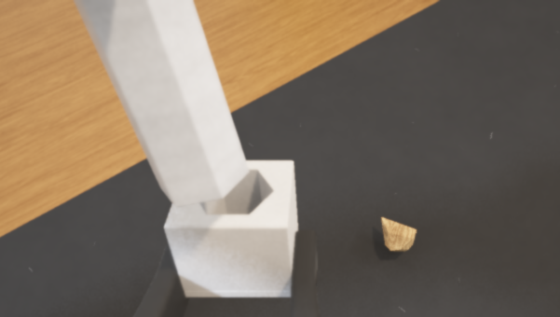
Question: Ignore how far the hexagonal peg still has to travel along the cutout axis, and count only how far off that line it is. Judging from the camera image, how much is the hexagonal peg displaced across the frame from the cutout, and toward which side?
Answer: 5.7 mm toward the left

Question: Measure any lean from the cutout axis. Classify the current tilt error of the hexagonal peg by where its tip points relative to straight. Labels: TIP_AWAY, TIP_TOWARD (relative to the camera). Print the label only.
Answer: TIP_TOWARD

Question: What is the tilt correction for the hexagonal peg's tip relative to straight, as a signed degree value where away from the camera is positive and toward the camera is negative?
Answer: +8.4°

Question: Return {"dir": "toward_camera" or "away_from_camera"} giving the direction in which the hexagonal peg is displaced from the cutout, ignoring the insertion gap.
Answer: {"dir": "toward_camera"}

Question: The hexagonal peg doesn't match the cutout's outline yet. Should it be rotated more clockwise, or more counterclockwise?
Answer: It should be rotated more clockwise.

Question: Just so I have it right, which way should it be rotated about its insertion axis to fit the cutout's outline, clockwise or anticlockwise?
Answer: Clockwise

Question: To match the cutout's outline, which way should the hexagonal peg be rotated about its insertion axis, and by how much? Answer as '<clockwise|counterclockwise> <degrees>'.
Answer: clockwise 3.8

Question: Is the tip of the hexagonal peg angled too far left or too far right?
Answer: Too far right

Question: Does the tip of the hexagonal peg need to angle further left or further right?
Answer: Further left
